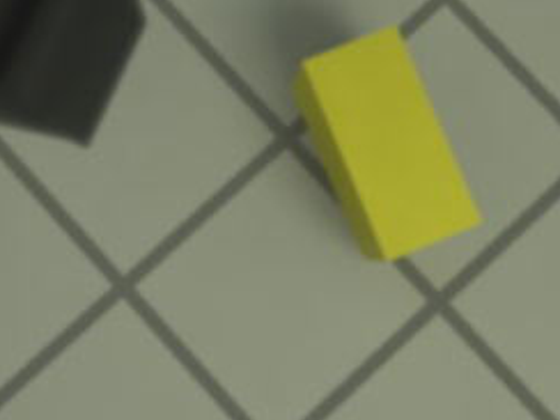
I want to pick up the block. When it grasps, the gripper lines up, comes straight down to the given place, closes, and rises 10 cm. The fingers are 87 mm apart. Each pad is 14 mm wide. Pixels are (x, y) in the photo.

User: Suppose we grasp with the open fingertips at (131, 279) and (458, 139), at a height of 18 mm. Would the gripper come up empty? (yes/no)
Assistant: no
